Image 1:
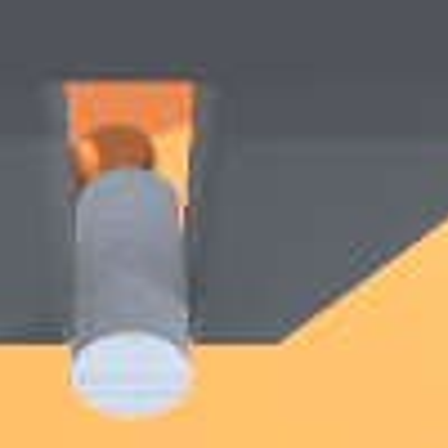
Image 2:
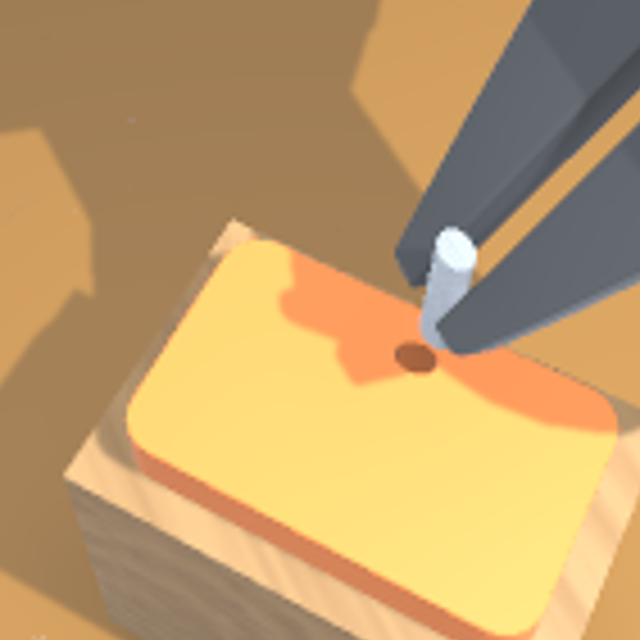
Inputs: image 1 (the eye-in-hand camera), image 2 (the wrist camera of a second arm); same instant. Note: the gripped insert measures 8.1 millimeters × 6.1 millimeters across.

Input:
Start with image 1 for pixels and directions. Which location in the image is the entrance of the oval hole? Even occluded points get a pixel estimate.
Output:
(108, 169)

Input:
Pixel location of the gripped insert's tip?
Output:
(130, 205)

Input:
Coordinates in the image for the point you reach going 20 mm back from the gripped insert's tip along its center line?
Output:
(130, 295)

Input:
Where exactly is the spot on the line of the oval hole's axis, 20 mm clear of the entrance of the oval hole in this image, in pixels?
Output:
(83, 241)

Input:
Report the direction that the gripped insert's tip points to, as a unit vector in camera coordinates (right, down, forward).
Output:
[-0.04, -0.55, 0.83]

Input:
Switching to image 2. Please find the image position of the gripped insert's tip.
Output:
(437, 330)

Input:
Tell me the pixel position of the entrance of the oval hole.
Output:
(416, 357)

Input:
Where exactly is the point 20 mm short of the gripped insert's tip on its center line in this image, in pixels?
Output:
(447, 286)

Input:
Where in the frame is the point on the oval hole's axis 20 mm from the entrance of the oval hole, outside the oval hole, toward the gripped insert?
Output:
(422, 308)

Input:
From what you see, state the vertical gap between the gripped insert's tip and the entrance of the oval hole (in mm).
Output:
15.4

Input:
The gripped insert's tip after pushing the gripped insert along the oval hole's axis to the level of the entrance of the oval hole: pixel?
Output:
(431, 367)

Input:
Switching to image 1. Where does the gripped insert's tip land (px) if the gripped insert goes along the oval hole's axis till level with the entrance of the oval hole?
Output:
(146, 152)

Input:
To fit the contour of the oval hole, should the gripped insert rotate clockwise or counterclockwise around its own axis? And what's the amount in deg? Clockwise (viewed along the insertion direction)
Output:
34.8° counterclockwise

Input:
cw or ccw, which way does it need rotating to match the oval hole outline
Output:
ccw

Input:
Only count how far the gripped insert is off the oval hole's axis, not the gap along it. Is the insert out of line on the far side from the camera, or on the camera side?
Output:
On the camera side, 2.5 mm.

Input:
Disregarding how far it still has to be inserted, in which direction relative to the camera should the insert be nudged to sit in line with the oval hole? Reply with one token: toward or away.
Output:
away

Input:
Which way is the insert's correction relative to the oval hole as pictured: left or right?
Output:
Left

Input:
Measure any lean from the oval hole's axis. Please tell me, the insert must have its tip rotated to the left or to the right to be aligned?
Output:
To the right.

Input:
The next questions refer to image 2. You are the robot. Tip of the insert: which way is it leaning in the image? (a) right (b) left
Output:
b

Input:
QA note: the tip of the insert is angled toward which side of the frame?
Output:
Left

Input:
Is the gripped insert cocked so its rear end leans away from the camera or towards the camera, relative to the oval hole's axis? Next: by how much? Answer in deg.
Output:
5.2° towards
